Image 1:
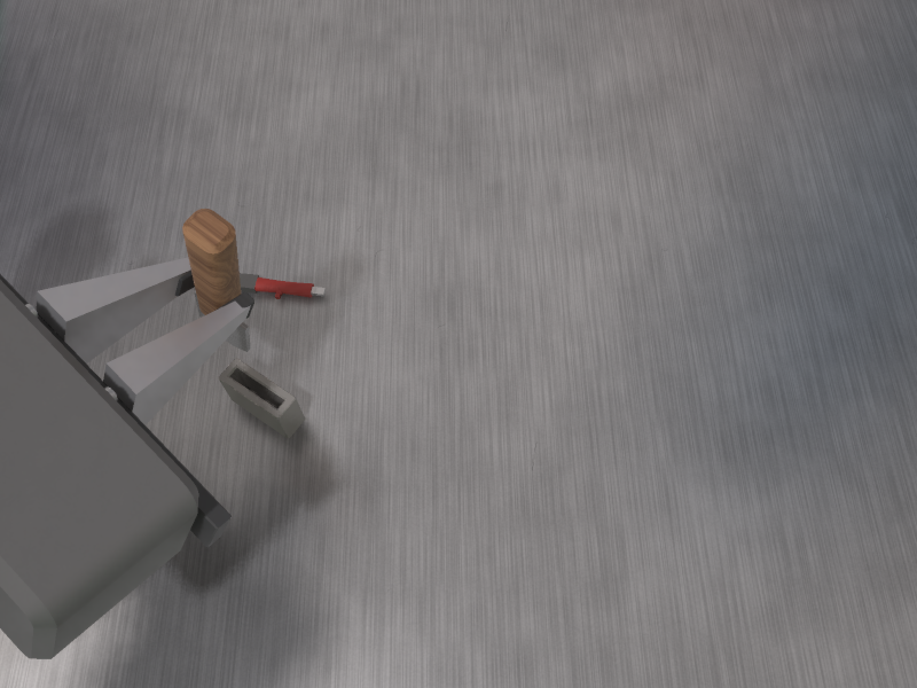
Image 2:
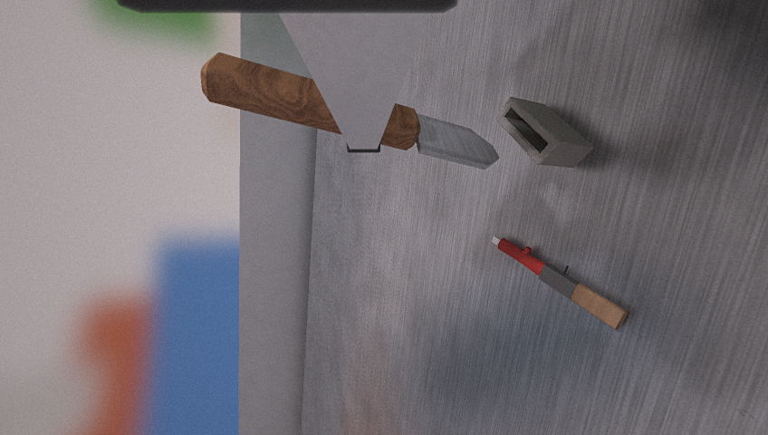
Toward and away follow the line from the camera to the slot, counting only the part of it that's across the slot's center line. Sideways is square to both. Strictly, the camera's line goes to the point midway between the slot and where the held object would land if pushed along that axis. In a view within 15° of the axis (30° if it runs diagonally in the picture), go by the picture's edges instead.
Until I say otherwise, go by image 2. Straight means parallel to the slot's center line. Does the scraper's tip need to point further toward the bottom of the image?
No

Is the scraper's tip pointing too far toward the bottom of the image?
Yes

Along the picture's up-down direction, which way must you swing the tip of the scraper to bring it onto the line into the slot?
Upward

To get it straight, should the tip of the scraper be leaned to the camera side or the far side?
Lean it 13° to the far side.

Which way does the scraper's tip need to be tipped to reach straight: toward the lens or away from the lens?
Away from the lens, by 13°.

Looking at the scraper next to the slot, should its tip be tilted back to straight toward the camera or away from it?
Its tip should be tilted back away from the camera.

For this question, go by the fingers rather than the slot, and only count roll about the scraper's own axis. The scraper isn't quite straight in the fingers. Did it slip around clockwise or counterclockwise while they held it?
It slipped around counterclockwise, 9 degrees.

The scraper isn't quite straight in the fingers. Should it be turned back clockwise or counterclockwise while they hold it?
It should be turned back clockwise, 9 degrees.

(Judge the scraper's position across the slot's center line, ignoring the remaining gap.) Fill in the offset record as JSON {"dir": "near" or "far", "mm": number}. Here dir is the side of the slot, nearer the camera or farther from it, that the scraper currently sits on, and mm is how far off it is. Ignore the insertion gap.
{"dir": "near", "mm": 9.3}

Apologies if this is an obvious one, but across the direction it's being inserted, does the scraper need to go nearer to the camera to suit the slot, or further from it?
further

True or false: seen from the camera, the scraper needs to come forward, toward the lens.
False

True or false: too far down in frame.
True

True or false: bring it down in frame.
False

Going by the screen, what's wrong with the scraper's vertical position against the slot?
It's low
